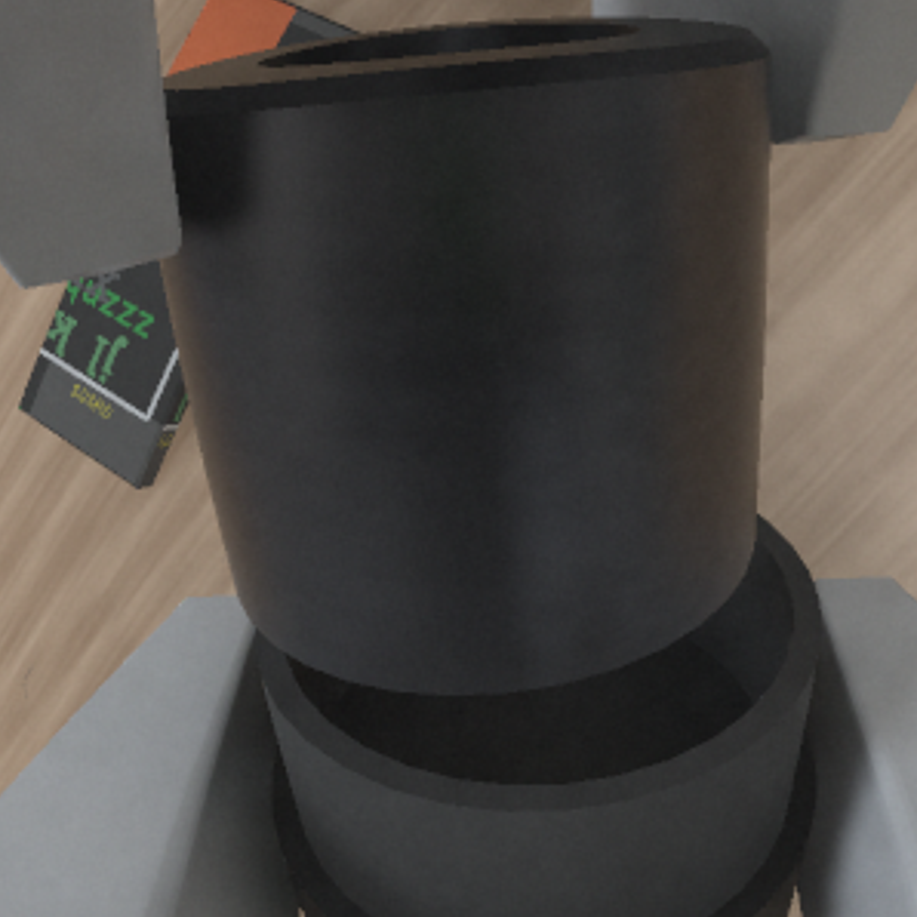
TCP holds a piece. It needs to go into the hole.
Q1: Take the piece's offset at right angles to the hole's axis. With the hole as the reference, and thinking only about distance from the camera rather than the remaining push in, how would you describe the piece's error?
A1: Closer to the camera than the target
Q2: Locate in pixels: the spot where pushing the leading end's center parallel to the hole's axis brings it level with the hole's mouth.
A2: (496, 607)
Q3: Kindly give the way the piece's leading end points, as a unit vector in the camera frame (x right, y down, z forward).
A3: [0.05, 0.82, 0.56]
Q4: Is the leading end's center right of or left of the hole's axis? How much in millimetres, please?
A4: left, 2.0 mm
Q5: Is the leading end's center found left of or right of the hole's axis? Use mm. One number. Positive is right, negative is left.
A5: -2.0
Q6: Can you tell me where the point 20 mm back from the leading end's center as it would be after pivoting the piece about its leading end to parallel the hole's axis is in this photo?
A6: (468, 80)
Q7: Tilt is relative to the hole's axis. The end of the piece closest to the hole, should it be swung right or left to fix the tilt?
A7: It should be swung left.
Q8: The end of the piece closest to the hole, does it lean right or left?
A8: It leans right.
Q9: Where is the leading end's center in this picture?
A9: (491, 523)
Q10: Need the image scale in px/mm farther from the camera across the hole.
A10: 12.3
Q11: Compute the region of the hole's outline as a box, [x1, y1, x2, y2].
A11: [283, 464, 793, 784]
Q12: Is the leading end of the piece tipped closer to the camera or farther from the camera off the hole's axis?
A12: closer
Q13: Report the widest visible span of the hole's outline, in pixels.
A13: 510 px
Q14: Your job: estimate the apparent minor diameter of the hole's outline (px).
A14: 320 px
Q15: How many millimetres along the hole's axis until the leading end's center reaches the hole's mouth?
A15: 4.9 mm
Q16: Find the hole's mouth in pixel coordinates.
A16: (536, 593)
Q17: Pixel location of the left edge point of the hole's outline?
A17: (285, 605)
